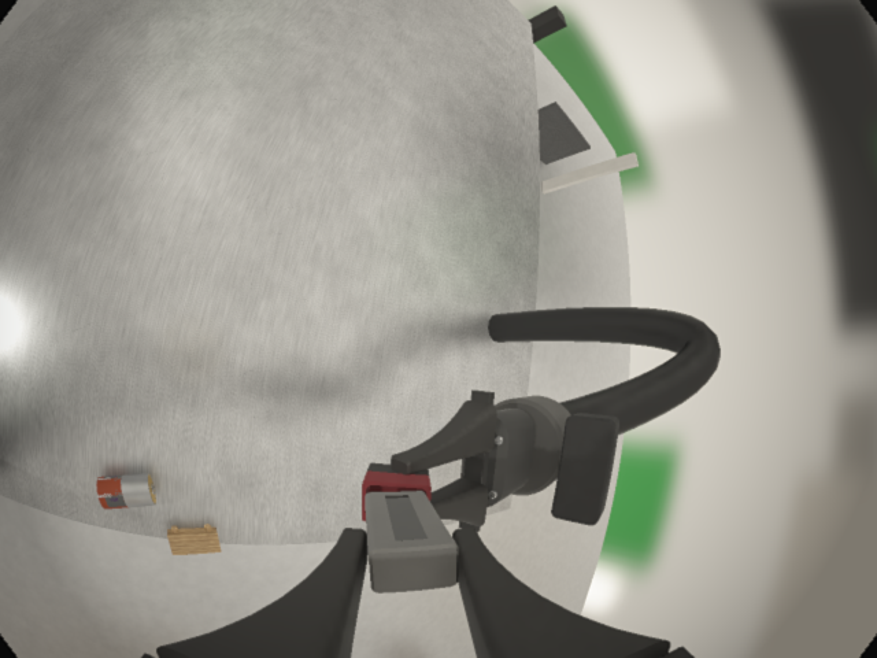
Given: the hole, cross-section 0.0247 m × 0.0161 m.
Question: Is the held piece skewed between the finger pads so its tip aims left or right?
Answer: left
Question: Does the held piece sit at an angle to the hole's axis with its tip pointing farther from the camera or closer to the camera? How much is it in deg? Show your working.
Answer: Tip at [395, 508]
30 mm back along its center line: [406, 542]
If it were straight, that would be at [391, 549]
The difference has a component of 7.1 px closer to the camera
At about 2.62 px/mm, that's 7.1 / 2.62 = 2.7 mm
Its rear end leans asin(2.7 / 30) = 5° that way, so its tip points farther from the camera
So: farther, 5 degrees
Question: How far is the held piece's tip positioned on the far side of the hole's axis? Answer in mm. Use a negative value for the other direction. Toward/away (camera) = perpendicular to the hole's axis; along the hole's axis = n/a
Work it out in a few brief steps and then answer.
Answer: Tip at [395, 508], hole at [395, 504]
Gap along the axis ≈ 8.1 mm
Pushed straight in, it lands at [396, 500]
Its miss has a component of 4.4 px closer to the camera
Scale that way ≈ 2.13 px/mm
Offset = 4.4 / 2.13 = 2.1 mm
So: -2.1
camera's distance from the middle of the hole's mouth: 14.2 cm
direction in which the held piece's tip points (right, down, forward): [-0.22, 0.16, 0.96]
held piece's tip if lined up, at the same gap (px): [394, 512]
